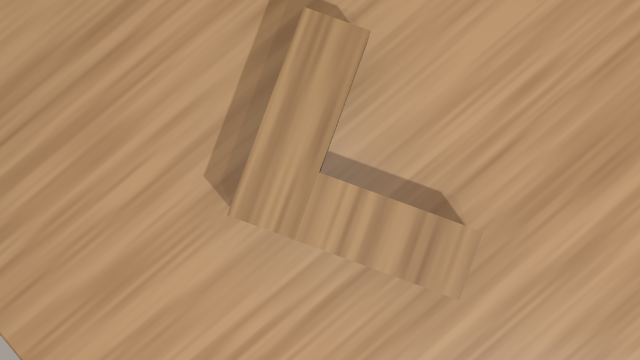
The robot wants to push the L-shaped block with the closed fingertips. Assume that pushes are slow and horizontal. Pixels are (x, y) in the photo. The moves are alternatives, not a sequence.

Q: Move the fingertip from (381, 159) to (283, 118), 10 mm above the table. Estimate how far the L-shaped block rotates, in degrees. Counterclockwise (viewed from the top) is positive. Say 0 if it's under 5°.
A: 27

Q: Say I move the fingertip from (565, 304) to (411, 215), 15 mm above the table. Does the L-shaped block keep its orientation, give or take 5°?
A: Yes

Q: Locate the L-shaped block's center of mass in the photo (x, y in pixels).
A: (337, 173)
